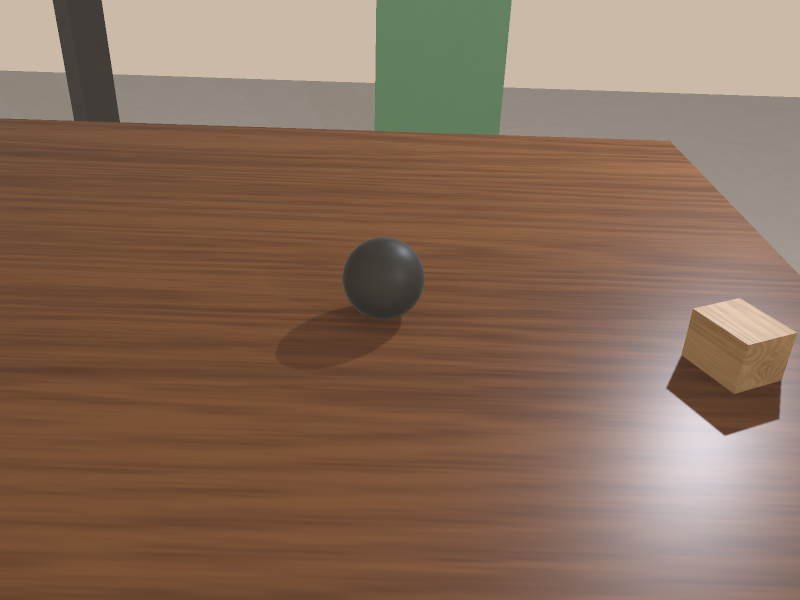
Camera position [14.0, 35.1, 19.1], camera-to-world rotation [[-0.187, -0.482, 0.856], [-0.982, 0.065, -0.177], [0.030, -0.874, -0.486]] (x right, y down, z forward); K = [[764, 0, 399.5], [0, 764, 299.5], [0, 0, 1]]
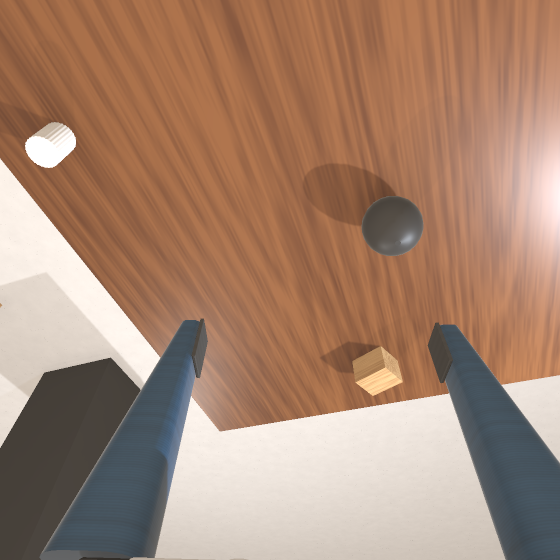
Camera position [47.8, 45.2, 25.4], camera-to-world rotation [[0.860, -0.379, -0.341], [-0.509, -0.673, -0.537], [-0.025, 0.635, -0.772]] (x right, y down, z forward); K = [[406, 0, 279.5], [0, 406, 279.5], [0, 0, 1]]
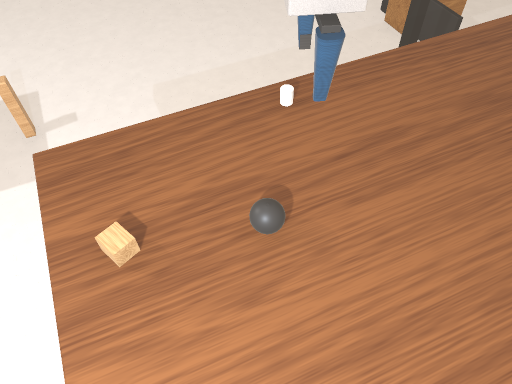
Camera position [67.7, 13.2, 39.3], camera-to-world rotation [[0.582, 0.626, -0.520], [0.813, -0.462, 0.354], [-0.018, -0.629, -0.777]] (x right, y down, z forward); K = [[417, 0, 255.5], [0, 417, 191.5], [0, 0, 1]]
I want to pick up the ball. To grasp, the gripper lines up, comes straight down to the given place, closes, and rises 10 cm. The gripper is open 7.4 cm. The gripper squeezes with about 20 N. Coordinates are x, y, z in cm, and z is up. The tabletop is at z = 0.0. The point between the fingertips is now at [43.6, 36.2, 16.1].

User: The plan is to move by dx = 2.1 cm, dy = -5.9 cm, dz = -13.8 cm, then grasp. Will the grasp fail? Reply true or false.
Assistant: false

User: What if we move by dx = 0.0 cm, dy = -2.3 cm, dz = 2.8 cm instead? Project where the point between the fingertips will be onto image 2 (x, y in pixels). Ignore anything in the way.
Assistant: [356, 443]

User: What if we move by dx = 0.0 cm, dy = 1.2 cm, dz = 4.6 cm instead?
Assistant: [303, 449]

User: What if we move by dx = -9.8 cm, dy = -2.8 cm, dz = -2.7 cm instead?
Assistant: [165, 391]

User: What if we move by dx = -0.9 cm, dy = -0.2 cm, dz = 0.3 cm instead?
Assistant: [296, 351]

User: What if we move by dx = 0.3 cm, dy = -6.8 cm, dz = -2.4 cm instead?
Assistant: [389, 380]

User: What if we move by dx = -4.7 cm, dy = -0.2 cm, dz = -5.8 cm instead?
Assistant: [226, 278]

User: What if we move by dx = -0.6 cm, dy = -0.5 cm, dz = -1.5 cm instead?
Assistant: [307, 316]
